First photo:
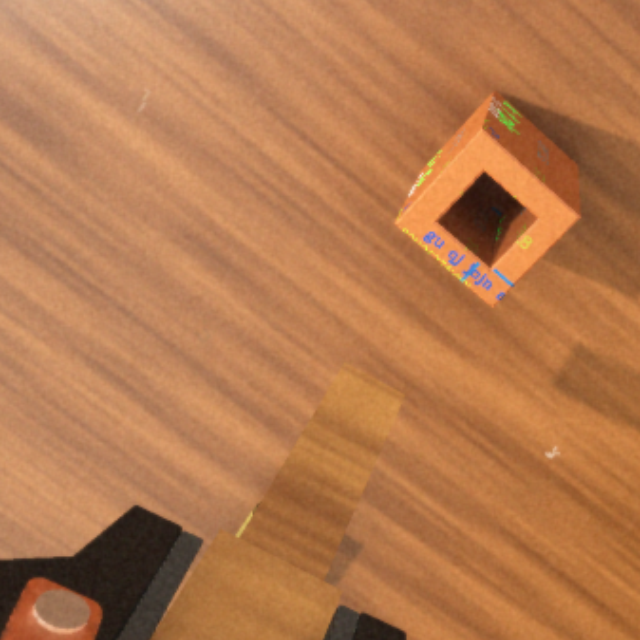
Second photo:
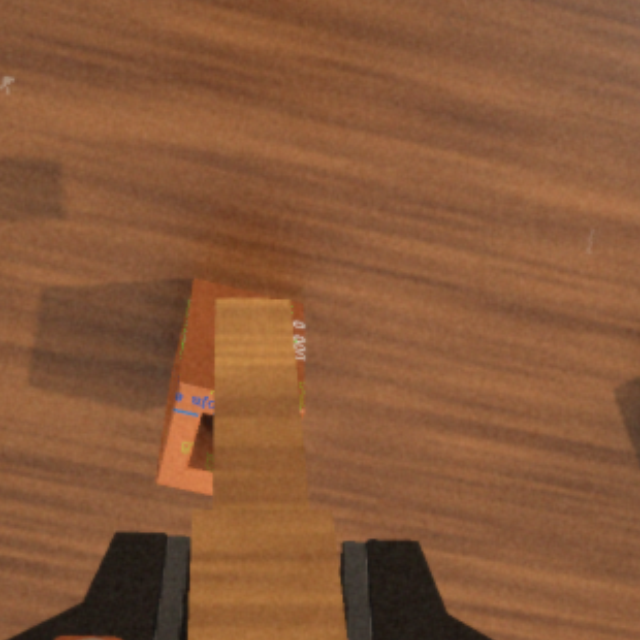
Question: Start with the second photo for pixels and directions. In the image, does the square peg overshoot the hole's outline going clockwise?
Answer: No.

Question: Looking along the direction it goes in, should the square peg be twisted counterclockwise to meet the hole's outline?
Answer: No.

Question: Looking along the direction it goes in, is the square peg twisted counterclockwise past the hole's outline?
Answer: Yes.

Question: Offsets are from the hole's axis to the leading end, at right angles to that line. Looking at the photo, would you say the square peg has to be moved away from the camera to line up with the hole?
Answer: Yes

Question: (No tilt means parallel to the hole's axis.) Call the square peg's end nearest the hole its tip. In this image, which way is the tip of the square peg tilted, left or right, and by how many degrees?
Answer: Left, 3 degrees

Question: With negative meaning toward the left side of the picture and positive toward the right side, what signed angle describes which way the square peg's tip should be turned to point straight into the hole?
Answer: +3°

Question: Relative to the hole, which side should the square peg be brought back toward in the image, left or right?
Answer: Left

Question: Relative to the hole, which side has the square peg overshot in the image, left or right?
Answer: Right

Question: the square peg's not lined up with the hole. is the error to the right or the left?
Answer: to the right
